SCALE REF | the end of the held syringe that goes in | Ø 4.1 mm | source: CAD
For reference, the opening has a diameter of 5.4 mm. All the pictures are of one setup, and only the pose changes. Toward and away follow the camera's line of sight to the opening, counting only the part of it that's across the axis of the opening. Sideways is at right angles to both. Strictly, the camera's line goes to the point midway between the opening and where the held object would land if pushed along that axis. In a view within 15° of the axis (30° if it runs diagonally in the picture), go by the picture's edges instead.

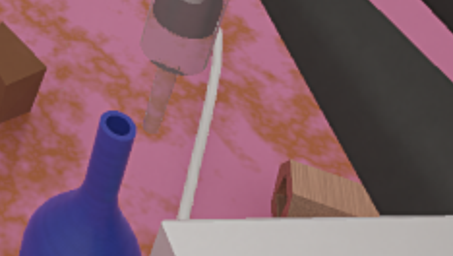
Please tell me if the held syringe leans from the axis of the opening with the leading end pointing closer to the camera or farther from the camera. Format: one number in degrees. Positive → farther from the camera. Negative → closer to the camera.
1

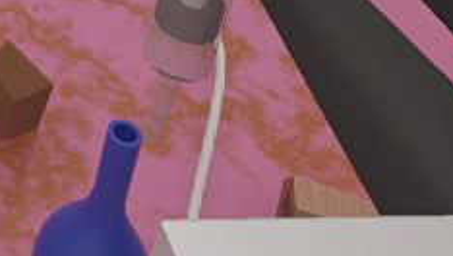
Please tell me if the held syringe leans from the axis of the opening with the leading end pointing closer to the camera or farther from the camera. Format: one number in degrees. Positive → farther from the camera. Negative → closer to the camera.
0
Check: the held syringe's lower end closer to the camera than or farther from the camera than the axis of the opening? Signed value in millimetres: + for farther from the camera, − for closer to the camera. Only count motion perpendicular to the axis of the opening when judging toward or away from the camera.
-9.0

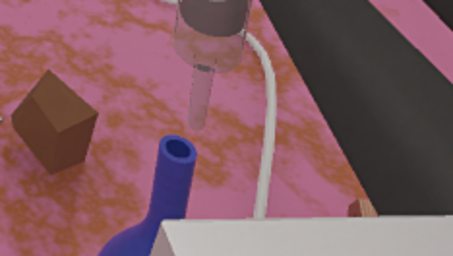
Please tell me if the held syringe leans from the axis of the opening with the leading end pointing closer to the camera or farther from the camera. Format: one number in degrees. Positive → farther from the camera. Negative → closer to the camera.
8
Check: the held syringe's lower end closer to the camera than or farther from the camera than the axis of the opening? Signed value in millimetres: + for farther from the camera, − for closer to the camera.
-0.8

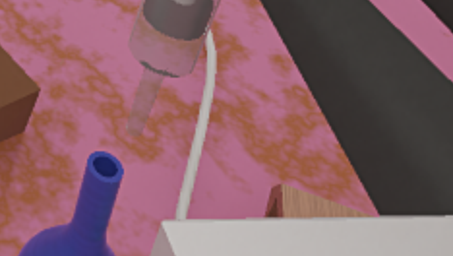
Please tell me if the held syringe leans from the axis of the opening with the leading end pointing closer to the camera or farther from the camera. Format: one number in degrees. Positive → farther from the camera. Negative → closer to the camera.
-1
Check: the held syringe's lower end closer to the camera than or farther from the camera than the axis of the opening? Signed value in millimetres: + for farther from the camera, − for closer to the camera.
2.2

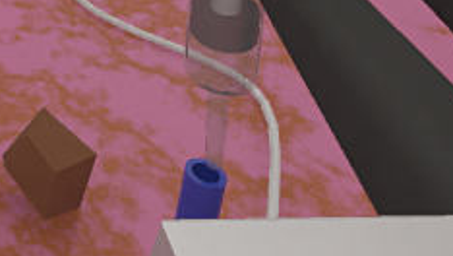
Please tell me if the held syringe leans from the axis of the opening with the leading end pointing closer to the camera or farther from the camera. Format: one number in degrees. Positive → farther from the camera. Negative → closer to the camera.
6
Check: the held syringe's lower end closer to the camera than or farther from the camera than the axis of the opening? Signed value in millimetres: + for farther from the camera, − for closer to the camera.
1.4

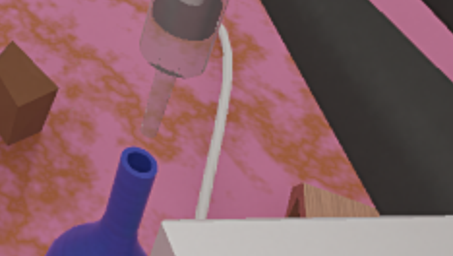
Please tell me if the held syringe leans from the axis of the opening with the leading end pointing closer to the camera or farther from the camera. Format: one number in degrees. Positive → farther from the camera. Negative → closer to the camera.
0
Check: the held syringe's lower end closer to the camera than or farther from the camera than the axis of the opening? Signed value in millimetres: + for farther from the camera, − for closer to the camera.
0.0

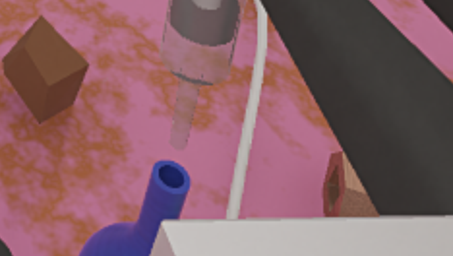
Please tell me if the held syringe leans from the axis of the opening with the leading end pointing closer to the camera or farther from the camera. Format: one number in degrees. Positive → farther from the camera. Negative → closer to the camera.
-6
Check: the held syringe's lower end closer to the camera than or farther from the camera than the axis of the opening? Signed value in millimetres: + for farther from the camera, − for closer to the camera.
1.0

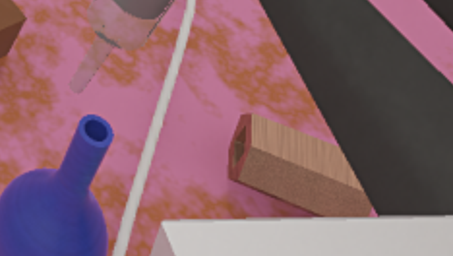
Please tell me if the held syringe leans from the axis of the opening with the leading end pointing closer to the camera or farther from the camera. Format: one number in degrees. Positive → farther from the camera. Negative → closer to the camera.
-5
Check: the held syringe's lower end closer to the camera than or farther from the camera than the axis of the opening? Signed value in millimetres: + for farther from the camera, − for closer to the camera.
2.8
